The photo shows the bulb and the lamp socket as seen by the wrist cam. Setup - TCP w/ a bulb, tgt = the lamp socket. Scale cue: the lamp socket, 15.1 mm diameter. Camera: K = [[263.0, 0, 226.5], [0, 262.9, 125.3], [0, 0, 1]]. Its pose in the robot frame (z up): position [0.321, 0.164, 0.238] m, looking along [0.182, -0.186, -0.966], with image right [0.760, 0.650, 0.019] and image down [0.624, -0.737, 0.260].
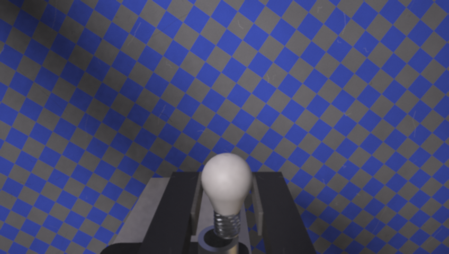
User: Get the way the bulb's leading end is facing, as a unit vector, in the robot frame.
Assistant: [0.65, -0.76, 0.00]

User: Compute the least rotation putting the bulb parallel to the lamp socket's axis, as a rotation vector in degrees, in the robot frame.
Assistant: [0, 0, 0]

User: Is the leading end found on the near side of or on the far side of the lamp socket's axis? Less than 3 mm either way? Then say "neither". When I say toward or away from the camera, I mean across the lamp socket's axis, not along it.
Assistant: neither

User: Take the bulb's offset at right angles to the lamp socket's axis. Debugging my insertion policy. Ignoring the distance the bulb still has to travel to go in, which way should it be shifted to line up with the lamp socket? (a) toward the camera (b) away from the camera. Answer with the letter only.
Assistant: a

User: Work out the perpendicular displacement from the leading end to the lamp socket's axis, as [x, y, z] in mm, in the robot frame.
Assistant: [-3.4, -3.0, 2.2]

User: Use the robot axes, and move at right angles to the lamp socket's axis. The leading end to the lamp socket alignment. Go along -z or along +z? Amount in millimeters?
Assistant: +z, 2.2 mm

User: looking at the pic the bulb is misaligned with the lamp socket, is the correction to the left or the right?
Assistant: to the left

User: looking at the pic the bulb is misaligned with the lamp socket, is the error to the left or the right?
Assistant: to the right

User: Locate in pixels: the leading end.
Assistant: x=227, y=230

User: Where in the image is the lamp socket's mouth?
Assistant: x=218, y=237

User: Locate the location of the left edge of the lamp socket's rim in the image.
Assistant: x=203, y=237

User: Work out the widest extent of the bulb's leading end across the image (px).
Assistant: 26 px

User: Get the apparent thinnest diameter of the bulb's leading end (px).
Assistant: 17 px

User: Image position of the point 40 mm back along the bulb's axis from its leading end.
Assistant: x=227, y=158

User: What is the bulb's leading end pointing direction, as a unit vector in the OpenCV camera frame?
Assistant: [0.00, 0.97, 0.26]

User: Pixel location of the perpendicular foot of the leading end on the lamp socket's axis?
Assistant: x=218, y=233

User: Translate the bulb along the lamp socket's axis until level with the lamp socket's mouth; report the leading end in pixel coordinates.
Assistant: x=227, y=234
